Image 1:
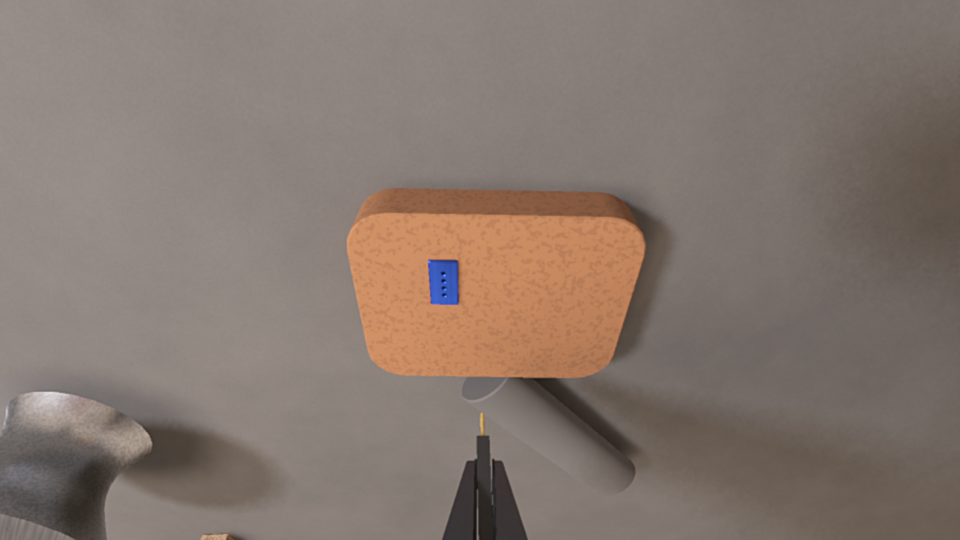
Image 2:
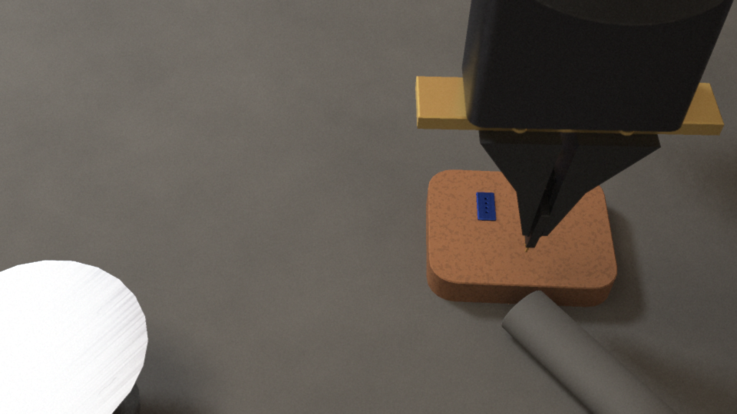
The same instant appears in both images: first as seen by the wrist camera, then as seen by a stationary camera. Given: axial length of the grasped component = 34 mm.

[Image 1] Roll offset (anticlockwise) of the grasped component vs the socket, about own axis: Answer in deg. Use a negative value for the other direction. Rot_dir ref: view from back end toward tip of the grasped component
2
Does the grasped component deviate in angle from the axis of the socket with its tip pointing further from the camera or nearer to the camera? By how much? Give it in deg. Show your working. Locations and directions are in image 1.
Tip at [482, 419]
20 mm back along its center line: [484, 495]
If it were straight, that would be at [482, 489]
The difference has a component of 7.5 px further from the camera
At about 1.88 px/mm, that's 7.5 / 1.88 = 4.0 mm
Its back end leans asin(4.0 / 20) = 12° that way, so its tip points nearer to the camera
Answer: Nearer, 12 degrees
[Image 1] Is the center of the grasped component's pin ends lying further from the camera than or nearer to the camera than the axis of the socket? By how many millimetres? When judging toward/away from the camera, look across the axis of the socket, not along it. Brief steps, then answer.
Image 1: tip at [482, 419], socket at [443, 284]
Image 2: tip at [525, 242], socket at [486, 205]
Let g be the gap along the axis, d the offset away from image 1's camera, and s the offset to the right in image 1
s ≈ 12.5 mm
In image 1 it looks 37.3 mm out along the axis: 0.64 g + 0.76 d - 0.06 s = 37.3
In image 2 it looks -11.5 mm out along the axis: 0.65 g - 0.75 d + 0.13 s = -11.5
Solving: g = 19.1 mm, d = 34.0 mm
Answer: Further, 34.0 mm
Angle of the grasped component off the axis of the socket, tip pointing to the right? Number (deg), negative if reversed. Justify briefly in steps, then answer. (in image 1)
Tip at [482, 419]
20 mm back along its center line: [484, 495]
If it were straight, that would be at [482, 489]
The difference has a component of 3.0 px to the right
At about 3.92 px/mm, that's 3.0 / 3.92 = 0.8 mm
Its back end leans asin(0.8 / 20) = 2° that way, so its tip points to the left
Answer: -2
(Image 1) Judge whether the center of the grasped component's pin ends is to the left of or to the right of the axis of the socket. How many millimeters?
Right, 12.5 mm
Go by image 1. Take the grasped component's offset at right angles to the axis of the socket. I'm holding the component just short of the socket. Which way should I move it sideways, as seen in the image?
Left.
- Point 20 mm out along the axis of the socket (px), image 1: [437, 338]
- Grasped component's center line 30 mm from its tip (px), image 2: [542, 207]
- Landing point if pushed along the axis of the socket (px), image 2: [518, 270]
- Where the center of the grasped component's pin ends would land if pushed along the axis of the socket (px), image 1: [482, 366]
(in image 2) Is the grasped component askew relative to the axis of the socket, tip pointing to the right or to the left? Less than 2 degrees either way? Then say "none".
Left
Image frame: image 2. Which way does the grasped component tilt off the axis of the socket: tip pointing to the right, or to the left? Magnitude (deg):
Left, 4 degrees
